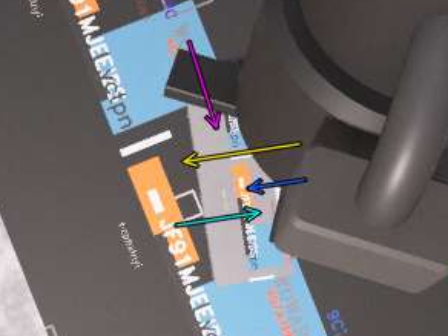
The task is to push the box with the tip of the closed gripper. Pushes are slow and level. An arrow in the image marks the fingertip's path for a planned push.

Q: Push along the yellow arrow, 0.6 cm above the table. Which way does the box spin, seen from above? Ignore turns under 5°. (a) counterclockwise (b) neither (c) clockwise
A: a
